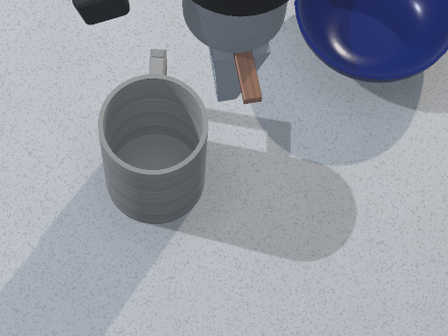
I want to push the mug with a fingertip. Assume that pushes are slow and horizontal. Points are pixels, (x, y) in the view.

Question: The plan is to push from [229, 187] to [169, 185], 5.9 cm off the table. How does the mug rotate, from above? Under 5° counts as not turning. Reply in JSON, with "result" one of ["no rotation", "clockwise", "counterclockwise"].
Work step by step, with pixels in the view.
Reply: In the view, it goes mostly left.
The center of mass is at [154, 147]. Projected to the push's height, it's at [154, 140].
The push's line passes below the center of mass.
Pushing left, below the center of mass, turns it clockwise.
Answer: {"result": "clockwise"}
